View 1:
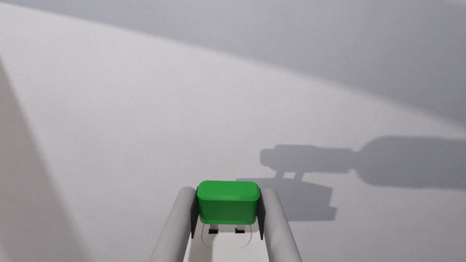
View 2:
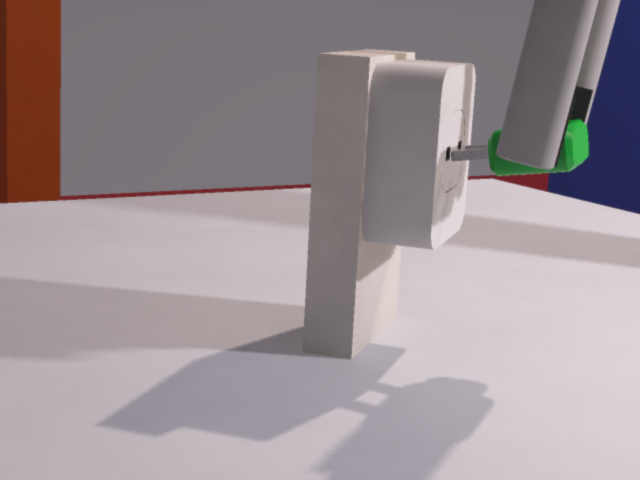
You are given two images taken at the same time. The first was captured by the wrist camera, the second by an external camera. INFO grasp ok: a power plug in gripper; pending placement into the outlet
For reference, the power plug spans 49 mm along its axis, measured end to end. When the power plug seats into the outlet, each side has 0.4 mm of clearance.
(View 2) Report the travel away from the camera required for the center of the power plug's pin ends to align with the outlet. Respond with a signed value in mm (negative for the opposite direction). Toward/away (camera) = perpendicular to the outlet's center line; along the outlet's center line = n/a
1
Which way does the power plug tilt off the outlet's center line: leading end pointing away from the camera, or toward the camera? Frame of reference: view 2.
Away
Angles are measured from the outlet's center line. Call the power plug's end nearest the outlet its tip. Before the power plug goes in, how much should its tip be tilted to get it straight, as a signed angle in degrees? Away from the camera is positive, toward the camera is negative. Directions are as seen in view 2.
-4°
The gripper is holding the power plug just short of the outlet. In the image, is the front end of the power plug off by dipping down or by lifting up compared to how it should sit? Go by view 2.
down
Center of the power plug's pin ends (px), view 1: [227, 227]
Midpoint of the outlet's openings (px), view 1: [226, 230]
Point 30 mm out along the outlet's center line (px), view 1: [225, 203]
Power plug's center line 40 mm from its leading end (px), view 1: [228, 196]
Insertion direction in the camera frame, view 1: [0.01, 0.91, 0.42]
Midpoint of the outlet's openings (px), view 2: [453, 150]
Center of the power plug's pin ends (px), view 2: [459, 152]
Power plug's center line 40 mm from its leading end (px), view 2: [557, 145]
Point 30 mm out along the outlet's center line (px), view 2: [526, 157]
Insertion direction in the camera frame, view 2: [-0.94, -0.12, 0.31]
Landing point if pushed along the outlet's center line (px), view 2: [453, 152]
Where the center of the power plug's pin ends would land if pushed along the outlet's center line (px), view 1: [227, 230]
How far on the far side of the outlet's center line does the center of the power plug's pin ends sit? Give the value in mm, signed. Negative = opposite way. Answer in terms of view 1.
1
